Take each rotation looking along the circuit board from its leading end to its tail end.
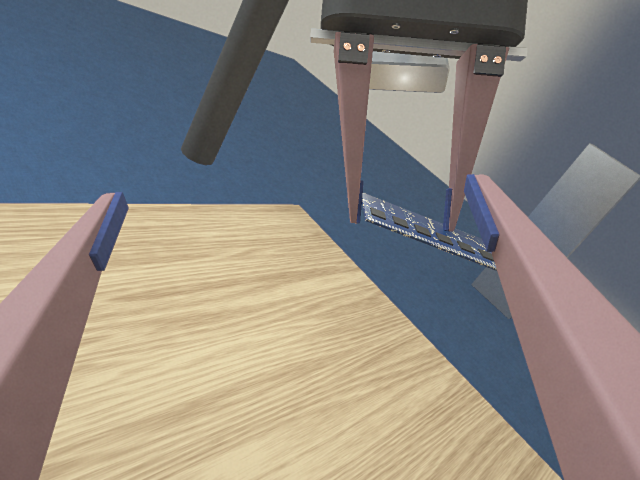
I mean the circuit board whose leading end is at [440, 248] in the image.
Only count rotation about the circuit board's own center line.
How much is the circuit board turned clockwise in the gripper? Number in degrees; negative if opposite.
17

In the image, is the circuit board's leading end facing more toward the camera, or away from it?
Toward

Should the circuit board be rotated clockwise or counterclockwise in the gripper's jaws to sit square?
Counterclockwise
